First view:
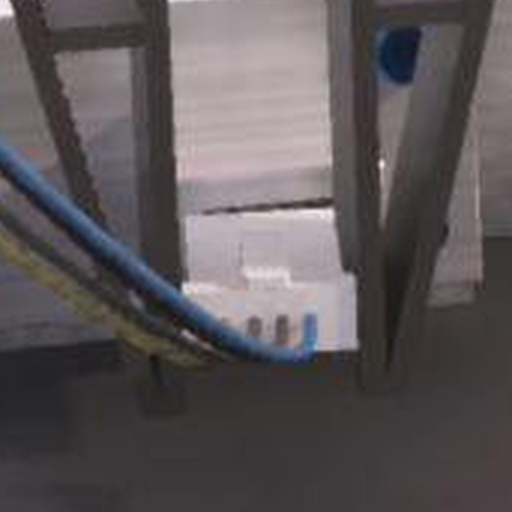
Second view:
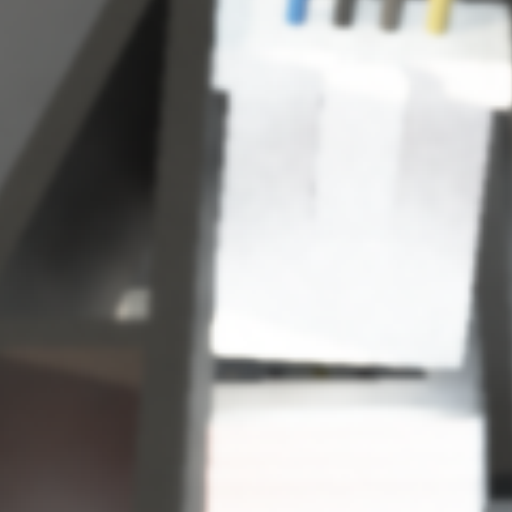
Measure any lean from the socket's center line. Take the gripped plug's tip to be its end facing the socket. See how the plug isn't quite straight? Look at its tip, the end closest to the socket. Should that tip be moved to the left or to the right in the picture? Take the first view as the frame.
Left
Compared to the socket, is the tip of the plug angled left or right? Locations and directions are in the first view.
Right.
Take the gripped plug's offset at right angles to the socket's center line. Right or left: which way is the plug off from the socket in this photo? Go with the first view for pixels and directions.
It's off to the left.
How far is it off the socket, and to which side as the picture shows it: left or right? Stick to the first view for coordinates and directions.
2 mm to the left
